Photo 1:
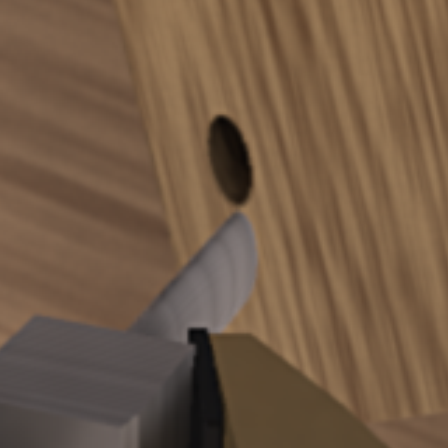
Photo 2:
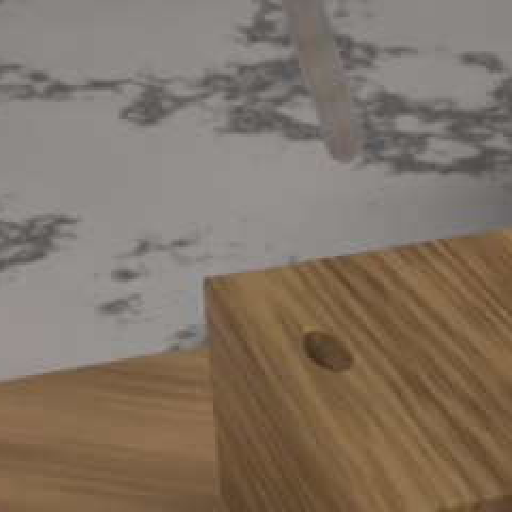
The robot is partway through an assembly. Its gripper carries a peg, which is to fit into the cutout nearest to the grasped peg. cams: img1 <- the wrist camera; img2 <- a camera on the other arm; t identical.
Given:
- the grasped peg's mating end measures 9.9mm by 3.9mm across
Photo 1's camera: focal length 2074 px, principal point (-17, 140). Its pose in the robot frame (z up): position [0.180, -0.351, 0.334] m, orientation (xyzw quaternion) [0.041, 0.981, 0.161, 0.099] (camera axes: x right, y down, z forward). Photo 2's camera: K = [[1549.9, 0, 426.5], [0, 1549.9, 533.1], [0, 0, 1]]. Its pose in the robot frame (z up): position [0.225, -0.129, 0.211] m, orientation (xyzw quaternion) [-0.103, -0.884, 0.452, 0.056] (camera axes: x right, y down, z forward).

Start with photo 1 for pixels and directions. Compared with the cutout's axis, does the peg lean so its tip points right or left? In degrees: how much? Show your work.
Tip at (238, 258)
30 mm back along its center line: (122, 394)
If it were straight, that would be at (213, 397)
The difference has a component of 90.3 px left
At about 12.27 px/mm, that's 90.3 / 12.27 = 7.4 mm
Its tail end leans asin(7.4 / 30) = 14° that way, so its tip points right
=> 14° right
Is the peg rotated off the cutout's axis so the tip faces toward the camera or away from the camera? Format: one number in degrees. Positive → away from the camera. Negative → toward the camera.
-4
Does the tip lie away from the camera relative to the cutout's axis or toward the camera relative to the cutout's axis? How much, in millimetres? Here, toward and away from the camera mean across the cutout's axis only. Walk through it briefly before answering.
Photo 1: tip at (238, 258), cutout at (229, 160)
Photo 2: tip at (344, 143), cutout at (326, 349)
Let g be the gap along the axis, d the offset away from photo 1's camera, and s the offset to the right in photo 1
s ≈ 2.7 mm
In photo 1 it looks 8.9 mm out along the axis: 0.34 g + 0.94 d - 0.02 s = 8.9
In photo 2 it looks 20.7 mm out along the axis: 0.87 g - 0.48 d - 0.04 s = 20.7
Solving: g = 24.3 mm, d = 0.7 mm
=> 0.7 mm away
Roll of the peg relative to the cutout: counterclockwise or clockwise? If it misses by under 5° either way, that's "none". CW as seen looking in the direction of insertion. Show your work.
Across its tip, its midline runs from (218, 255) to (257, 262)
Matched to the cutout, that would run from (218, 260) to (257, 257)
So it's rolled about 14° clockwise
=> Clockwise
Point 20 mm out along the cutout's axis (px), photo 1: (215, 229)
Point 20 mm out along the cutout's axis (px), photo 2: (320, 178)
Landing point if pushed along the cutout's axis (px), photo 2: (350, 353)
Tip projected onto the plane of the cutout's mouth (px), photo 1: (253, 172)
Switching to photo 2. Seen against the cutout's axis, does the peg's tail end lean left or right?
Left
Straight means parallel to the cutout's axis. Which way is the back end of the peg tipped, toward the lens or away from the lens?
Toward the lens
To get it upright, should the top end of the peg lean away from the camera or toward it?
away
